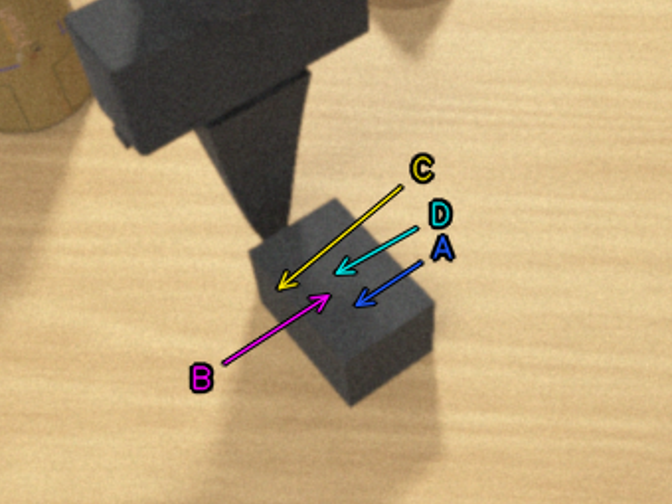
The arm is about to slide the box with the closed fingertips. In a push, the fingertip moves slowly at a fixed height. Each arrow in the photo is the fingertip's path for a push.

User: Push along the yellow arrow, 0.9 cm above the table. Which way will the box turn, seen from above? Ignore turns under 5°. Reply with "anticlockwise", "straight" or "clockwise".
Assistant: anticlockwise
